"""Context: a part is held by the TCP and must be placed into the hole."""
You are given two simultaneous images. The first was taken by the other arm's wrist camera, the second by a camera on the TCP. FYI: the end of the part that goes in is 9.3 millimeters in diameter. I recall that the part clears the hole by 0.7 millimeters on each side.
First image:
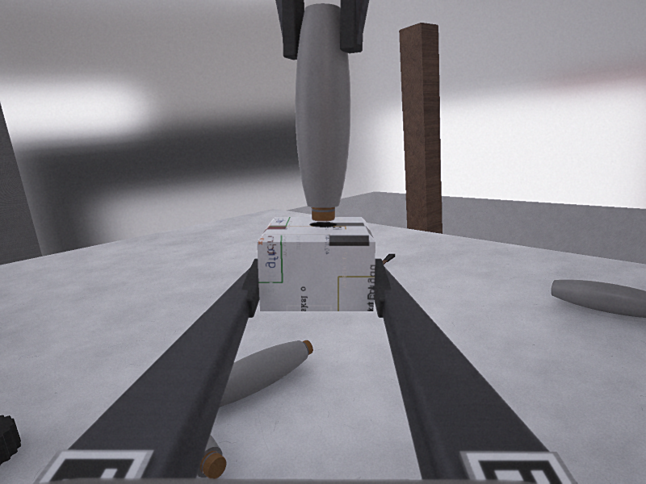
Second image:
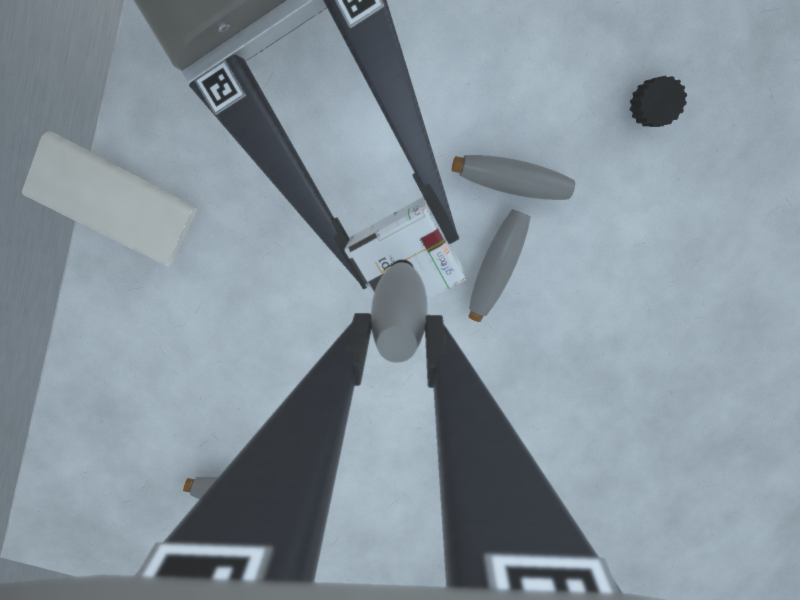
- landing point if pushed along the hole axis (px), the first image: (323,224)
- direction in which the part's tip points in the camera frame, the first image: [0.00, 0.97, 0.25]
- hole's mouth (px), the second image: (402,271)
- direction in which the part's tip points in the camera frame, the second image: [0.03, -0.35, 0.94]
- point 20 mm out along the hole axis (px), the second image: (401,285)
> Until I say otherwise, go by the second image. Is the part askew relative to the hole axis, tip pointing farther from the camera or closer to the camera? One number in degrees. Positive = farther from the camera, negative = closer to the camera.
0
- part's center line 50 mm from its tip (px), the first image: (322,86)
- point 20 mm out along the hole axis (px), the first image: (323,173)
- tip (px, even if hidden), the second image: (402,272)
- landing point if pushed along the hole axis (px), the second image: (402,271)
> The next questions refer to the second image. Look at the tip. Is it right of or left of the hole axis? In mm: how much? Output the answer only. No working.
0.0 mm
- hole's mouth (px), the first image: (323,224)
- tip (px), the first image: (323,219)
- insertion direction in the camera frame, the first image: [0.00, 0.97, 0.25]
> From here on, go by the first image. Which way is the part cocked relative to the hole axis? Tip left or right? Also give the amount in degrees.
0°
